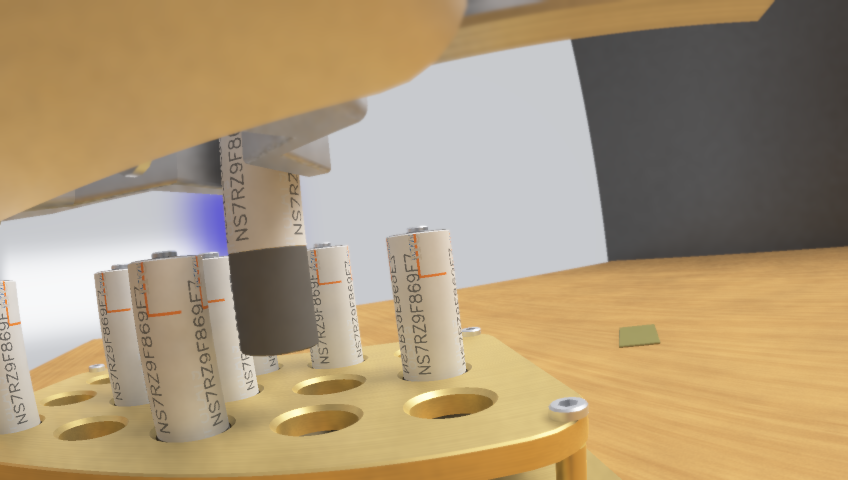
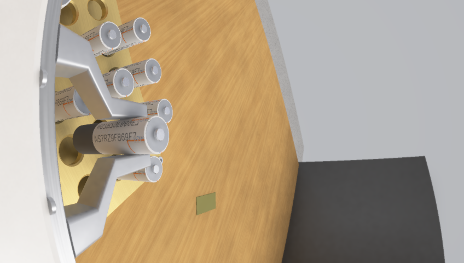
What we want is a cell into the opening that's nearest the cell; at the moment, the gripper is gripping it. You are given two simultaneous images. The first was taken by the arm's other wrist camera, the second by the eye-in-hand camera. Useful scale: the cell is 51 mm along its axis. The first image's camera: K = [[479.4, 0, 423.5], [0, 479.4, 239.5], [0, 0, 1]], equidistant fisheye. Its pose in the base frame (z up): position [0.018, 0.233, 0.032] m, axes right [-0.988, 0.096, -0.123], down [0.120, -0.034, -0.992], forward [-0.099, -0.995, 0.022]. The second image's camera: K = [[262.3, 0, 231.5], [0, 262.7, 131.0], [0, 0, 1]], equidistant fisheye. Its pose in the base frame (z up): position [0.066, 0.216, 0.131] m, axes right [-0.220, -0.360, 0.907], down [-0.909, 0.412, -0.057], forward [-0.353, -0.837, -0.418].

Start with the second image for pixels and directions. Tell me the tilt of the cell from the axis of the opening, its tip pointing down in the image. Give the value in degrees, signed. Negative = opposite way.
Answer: 0
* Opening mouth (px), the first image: [316, 418]
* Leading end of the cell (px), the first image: [280, 348]
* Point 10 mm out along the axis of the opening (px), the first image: [307, 365]
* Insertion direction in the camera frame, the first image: [0.12, 0.99, -0.02]
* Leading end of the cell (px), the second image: [84, 139]
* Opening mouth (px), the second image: [71, 150]
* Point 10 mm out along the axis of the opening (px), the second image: [81, 150]
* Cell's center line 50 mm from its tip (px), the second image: [157, 134]
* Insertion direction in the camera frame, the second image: [-0.91, 0.06, 0.42]
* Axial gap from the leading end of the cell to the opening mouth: 13.1 mm
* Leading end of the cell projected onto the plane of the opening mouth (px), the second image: [71, 140]
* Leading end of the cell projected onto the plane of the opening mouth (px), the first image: [292, 417]

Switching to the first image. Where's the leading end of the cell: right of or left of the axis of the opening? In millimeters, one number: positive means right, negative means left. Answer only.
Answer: -4.2

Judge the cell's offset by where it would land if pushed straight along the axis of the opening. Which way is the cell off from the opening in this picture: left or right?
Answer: left

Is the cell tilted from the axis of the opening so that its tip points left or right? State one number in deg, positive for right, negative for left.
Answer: 0

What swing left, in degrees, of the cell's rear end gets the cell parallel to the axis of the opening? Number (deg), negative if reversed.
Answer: 0
